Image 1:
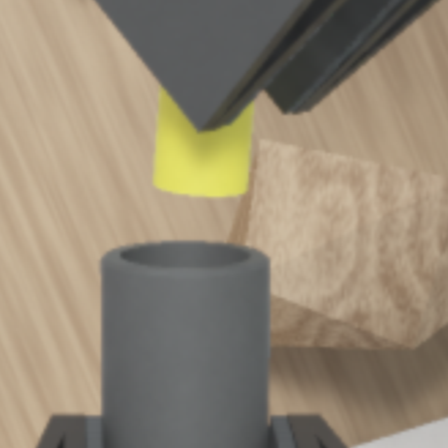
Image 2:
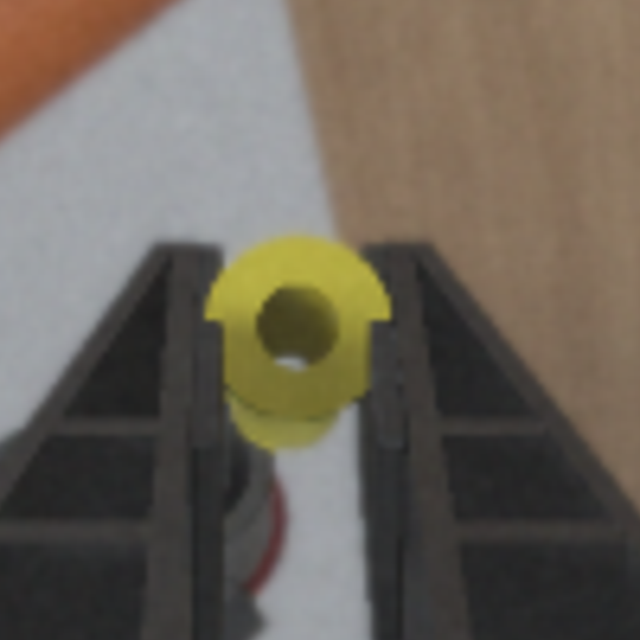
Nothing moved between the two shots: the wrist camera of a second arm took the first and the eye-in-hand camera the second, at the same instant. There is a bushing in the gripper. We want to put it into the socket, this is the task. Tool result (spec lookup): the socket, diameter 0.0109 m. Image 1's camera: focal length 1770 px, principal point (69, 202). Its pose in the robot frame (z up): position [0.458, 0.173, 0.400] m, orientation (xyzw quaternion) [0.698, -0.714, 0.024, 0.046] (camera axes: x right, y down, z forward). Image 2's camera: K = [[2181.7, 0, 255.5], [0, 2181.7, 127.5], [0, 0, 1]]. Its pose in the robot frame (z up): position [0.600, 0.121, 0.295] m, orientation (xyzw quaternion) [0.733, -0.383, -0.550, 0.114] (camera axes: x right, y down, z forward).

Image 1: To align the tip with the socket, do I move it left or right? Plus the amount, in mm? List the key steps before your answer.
Tip at (200, 186), socket at (185, 255)
Gap along the axis ≈ 4.4 mm
Pushed straight in, it lands at (199, 236)
Its miss has a component of 14.8 px right
Scale that way ≈ 11.77 px/mm
Offset = 14.8 / 11.77 = 1.3 mm
Answer: left, 1.3 mm

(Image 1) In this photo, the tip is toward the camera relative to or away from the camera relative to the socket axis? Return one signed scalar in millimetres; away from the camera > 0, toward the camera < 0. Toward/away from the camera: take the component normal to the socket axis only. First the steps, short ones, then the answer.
Image 1: tip at (200, 186), socket at (185, 255)
Image 2: tip at (286, 393), socket at (177, 458)
Let g be the gap along the axis, d the offset away from image 1's camera, and s the offset to the right in image 1
s ≈ 1.3 mm
In image 1 it looks 6.0 mm out along the axis: 0.98 g + 0.19 d = 6.0
In image 2 it looks 8.2 mm across the axis (right is positive): 0.9 d + 0.44 s = 8.2
Solving: g = 4.5 mm, d = 8.5 mm
Answer: 8.5

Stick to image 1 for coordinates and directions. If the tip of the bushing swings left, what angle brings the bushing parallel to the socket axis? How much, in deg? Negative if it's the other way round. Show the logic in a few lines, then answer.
Tip at (200, 186)
10 mm back along its center line: (208, 72)
If it were straight, that would be at (200, 71)
The difference has a component of 8.1 px right
At about 11.65 px/mm, that's 8.1 / 11.65 = 0.7 mm
Its rear end leans asin(0.7 / 10) = 4° that way, so its tip points left
Answer: -4

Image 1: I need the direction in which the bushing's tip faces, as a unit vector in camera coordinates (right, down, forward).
[-0.06, 0.98, 0.20]

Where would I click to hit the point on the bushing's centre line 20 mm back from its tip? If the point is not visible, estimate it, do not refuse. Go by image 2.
(295, 339)

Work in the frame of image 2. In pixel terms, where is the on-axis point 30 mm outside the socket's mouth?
(163, 348)

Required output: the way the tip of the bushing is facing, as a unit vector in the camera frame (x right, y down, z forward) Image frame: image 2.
[-0.01, 0.28, 0.96]

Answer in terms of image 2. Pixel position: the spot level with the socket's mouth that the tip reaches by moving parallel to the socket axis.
(285, 408)
